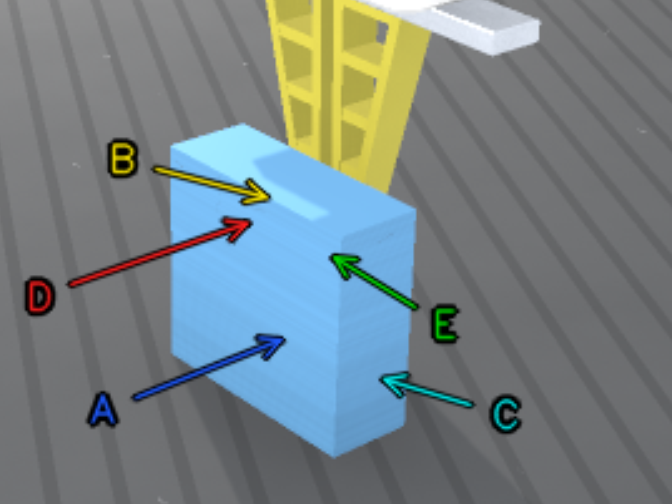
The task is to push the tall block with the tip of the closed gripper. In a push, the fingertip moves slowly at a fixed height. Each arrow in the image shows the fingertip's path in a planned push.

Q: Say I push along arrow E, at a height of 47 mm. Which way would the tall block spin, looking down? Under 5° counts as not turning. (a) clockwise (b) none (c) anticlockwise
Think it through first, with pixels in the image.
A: The push goes from (415, 307) to (334, 257).
In the image, it goes mostly left.
The center of mass is at (287, 285). Projected to the push's height, it's at (288, 228).
The push's line passes through the center of mass.
Pushing left, through the center of mass, slides it with almost no turn.
Answer: b
